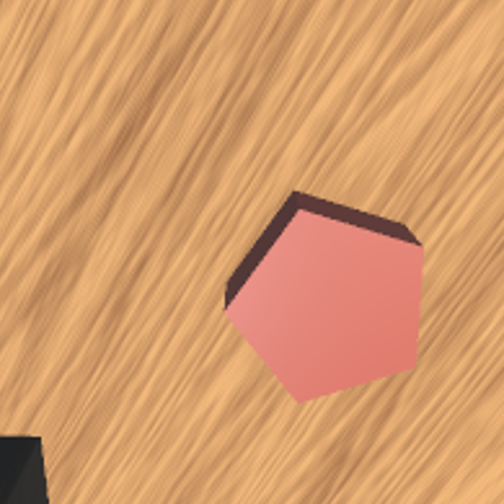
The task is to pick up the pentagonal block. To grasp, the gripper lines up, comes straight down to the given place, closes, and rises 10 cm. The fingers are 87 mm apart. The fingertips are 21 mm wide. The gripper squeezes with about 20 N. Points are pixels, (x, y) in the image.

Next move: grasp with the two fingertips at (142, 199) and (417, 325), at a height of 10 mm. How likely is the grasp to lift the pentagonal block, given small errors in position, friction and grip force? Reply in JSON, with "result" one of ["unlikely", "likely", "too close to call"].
{"result": "too close to call"}
